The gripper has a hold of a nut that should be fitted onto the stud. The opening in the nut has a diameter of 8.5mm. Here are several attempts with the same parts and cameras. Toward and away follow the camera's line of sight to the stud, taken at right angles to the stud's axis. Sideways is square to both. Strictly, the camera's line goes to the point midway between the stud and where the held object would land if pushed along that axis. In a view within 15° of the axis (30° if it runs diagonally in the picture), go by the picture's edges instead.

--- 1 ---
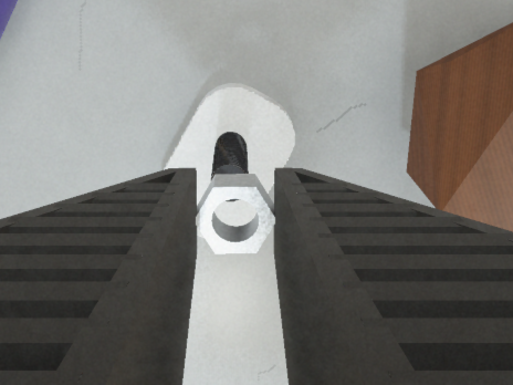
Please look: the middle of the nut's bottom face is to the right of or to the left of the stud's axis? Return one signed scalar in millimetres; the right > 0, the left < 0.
1
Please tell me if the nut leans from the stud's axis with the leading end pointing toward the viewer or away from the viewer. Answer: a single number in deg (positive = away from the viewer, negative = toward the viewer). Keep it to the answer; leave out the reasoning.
-4
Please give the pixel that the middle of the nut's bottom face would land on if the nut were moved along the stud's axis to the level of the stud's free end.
x=235, y=193
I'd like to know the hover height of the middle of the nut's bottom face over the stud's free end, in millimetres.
7 mm

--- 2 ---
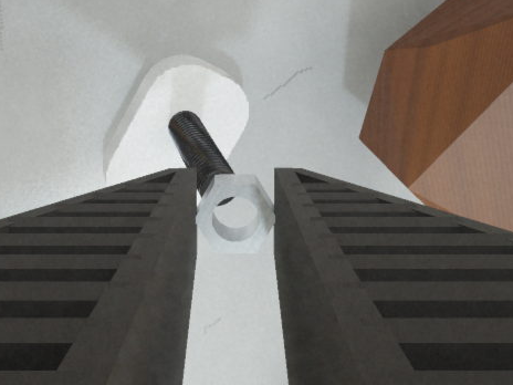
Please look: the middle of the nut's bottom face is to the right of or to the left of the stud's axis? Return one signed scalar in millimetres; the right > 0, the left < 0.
1
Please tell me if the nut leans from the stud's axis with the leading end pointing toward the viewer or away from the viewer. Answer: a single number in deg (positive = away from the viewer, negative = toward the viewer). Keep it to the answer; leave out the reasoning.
18
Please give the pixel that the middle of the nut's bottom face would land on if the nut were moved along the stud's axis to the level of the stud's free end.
x=232, y=200
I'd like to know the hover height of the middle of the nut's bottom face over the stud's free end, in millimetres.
2 mm

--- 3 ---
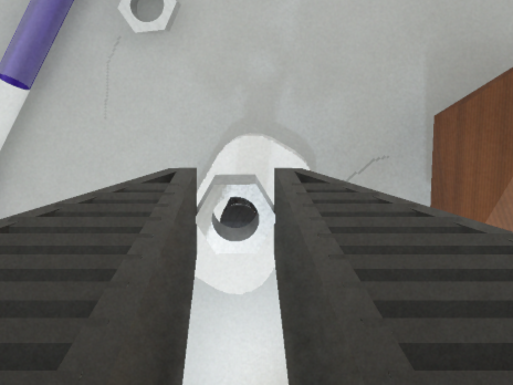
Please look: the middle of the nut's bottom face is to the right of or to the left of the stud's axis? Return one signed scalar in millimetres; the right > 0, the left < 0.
0
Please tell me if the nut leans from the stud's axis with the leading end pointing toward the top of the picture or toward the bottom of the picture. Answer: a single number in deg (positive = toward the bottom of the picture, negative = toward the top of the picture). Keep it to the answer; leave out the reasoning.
-8
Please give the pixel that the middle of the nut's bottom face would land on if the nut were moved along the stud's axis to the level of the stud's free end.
x=237, y=202
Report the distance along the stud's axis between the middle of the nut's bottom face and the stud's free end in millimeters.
Hard to tell from nearly end-on: about 2 to 16 mm. A side view would settle it.
